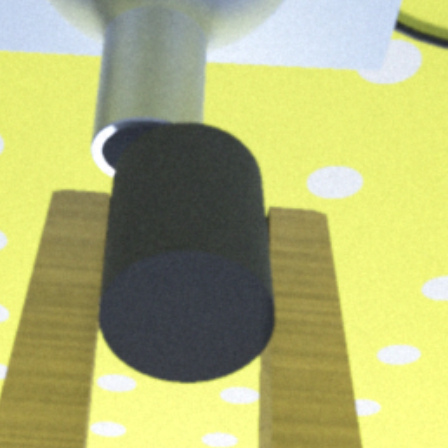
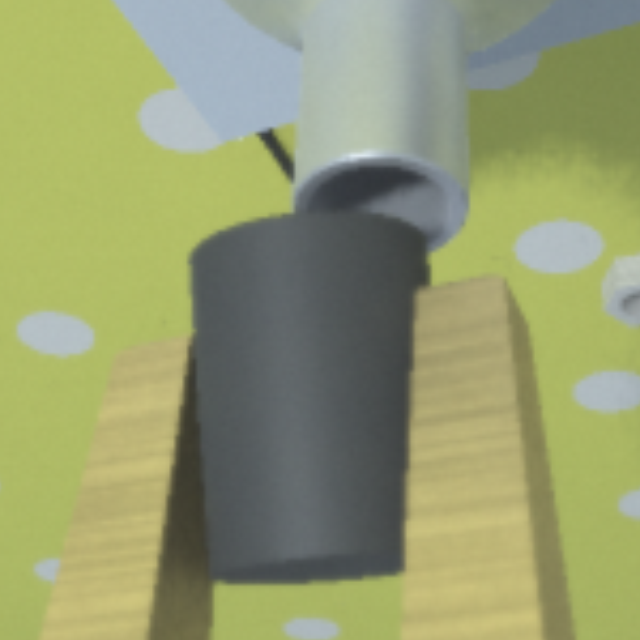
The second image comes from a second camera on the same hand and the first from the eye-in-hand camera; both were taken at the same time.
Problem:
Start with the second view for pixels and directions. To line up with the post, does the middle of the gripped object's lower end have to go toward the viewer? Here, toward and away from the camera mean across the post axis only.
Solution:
Yes
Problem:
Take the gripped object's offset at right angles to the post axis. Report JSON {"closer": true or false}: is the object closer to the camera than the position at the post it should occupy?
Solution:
{"closer": false}
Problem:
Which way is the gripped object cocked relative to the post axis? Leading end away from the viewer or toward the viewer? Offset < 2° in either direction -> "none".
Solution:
Toward
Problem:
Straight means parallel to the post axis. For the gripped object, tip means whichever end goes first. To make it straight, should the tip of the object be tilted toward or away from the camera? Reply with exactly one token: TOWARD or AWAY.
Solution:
AWAY
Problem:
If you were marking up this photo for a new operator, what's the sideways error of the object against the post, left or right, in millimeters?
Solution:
Left, 6 mm
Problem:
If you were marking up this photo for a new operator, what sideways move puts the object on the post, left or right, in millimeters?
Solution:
Right, 6 mm
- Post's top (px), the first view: (146, 154)
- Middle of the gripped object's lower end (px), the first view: (187, 185)
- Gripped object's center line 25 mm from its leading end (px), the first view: (186, 311)
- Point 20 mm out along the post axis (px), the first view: (135, 285)
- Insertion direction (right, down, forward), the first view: [0.06, -0.86, 0.51]
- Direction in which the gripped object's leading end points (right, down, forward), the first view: [0.02, -0.62, 0.78]
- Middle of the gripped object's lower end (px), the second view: (307, 249)
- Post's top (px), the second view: (379, 212)
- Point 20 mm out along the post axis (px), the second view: (373, 419)
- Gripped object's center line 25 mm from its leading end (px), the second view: (332, 550)
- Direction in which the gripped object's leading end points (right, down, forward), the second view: [-0.08, -0.98, 0.21]
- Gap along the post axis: 0.003 m
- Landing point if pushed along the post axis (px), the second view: (309, 216)
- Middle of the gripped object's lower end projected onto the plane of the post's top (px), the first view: (188, 164)
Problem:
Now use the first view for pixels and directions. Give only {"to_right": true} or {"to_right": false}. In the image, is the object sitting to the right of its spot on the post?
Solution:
{"to_right": true}
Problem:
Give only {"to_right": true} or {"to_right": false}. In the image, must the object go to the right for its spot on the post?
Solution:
{"to_right": false}
